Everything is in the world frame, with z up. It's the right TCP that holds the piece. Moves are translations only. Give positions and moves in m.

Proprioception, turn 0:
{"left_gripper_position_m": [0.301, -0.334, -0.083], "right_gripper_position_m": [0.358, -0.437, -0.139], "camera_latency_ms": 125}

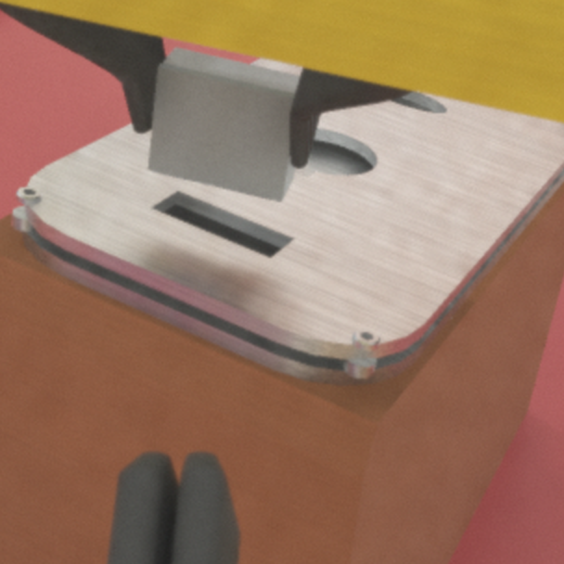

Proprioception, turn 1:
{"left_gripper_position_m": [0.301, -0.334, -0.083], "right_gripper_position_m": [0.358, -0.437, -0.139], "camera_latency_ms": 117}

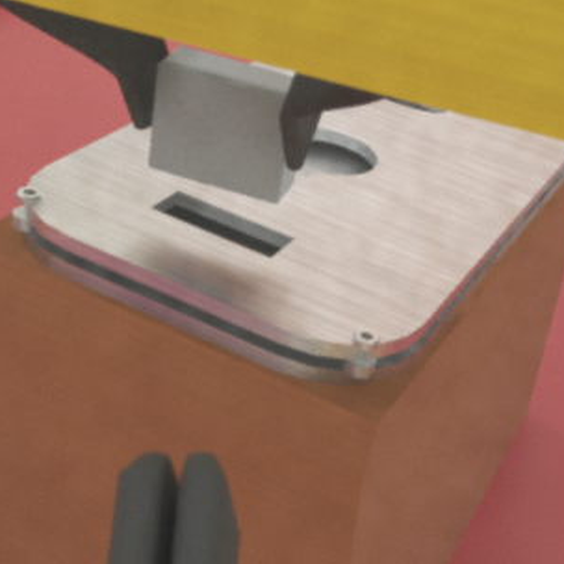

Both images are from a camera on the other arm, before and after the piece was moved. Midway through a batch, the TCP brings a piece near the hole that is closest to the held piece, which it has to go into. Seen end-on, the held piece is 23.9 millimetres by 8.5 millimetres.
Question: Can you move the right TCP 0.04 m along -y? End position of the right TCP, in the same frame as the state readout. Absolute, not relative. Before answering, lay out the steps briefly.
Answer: Now at [0.358, -0.437, -0.139]
Move by [0.000, -0.040, 0.000]
x: 0.358 + 0.000 = 0.358
y: -0.437 - 0.040 = -0.477
z: -0.139 + 0.000 = -0.139
Answer: [0.358, -0.477, -0.139]
